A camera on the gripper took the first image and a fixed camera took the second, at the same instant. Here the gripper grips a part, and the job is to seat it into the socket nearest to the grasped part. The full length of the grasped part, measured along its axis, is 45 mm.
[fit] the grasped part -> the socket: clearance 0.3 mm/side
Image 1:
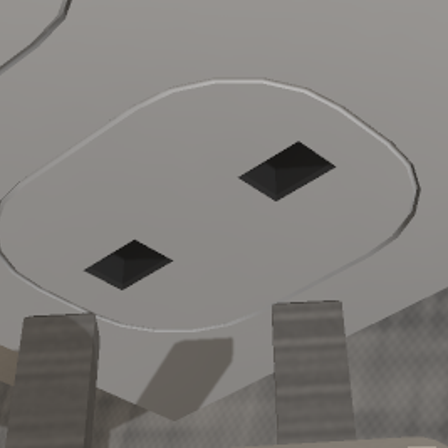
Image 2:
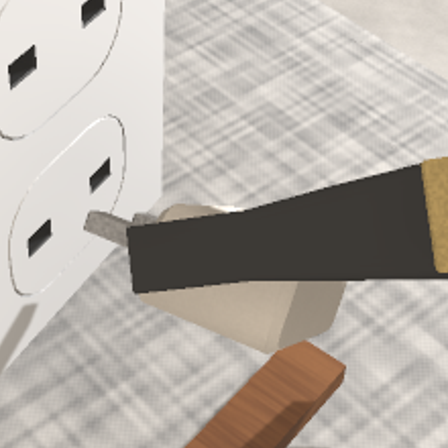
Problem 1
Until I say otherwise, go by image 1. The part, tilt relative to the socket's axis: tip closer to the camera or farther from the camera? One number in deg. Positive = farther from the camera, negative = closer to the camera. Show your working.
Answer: If it were straight, the part would be seen about 59° from end-on
It's seen about 56° from end-on
Its tail end leans 59 - 56 = 3° closer to the camera, so its tip points farther from the camera
Answer: +3

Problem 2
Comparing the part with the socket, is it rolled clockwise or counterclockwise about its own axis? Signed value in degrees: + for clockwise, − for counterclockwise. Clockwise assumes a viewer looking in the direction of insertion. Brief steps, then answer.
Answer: Across its tip, its midline runs from (27, 325) to (340, 309)
Matched to the socket, that would run from (80, 380) to (302, 247)
So it's rolled about 42° clockwise
Answer: +42

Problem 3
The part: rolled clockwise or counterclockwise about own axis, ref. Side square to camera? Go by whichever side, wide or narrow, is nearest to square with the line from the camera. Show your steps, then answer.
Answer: Across its tip, its midline runs from (27, 325) to (340, 309)
Square to the camera, that would run from (26, 319) to (339, 315)
So it's rolled about 4° counterclockwise
Answer: counterclockwise

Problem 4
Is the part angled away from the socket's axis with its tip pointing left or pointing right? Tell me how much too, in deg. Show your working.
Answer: Tip at (185, 317)
10 mm back along its center line: (183, 420)
If it were straight, that would be at (182, 424)
The difference has a component of 0.9 px right
At about 11.95 px/mm, that's 0.9 / 11.95 = 0.1 mm
Its tail end leans asin(0.1 / 10) = 1° that way, so its tip points left
Answer: 1° left

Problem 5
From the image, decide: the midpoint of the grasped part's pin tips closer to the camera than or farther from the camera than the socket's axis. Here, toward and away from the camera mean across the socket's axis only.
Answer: closer

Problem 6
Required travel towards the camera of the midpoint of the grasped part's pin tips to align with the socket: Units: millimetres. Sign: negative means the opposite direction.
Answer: -1.4

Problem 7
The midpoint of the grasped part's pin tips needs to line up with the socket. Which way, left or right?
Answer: right
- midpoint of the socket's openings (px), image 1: (204, 220)
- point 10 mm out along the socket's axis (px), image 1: (203, 310)
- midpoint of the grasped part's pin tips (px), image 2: (115, 220)
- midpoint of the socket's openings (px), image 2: (70, 206)
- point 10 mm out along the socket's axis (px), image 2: (109, 224)
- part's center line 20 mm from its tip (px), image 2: (201, 253)
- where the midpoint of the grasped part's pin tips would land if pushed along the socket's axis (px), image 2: (70, 199)
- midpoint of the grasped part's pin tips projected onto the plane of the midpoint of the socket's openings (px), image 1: (188, 212)

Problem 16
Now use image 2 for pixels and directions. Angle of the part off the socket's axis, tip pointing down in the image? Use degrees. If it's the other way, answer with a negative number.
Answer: +3

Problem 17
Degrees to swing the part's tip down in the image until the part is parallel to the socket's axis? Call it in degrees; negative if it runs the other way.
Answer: -3
